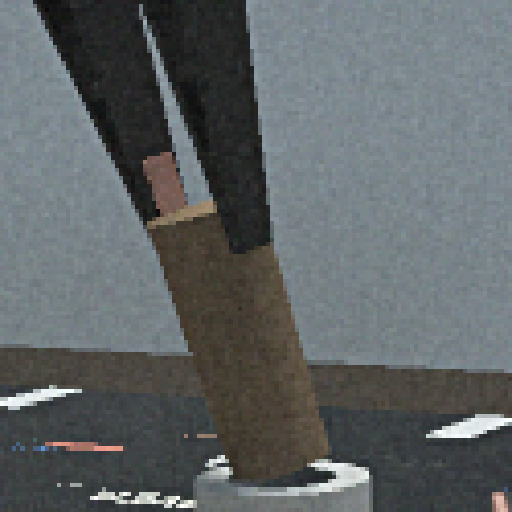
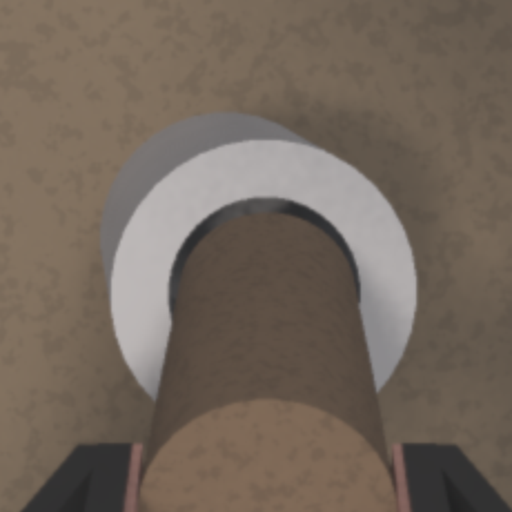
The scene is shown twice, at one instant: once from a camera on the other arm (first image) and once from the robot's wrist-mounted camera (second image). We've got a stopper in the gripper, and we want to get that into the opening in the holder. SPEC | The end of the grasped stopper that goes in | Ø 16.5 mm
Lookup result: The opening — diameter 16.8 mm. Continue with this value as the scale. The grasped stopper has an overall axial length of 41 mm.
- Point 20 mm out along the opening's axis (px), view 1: (276, 346)
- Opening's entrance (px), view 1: (281, 477)
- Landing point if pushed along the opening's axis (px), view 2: (264, 292)
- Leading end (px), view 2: (267, 295)
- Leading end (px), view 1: (281, 463)
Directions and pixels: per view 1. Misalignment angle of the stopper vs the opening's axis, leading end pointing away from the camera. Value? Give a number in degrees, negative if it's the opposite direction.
+2
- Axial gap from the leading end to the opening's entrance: 2.1 mm
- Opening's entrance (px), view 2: (264, 293)
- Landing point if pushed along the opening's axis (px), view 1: (282, 477)
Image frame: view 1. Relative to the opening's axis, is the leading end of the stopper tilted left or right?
Right
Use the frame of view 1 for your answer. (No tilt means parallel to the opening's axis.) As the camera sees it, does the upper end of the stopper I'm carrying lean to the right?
No
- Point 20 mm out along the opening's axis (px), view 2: (290, 329)
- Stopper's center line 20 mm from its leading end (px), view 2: (267, 392)
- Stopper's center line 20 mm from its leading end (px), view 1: (242, 338)
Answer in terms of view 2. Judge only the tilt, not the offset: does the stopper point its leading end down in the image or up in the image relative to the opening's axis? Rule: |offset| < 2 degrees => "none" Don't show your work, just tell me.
Up
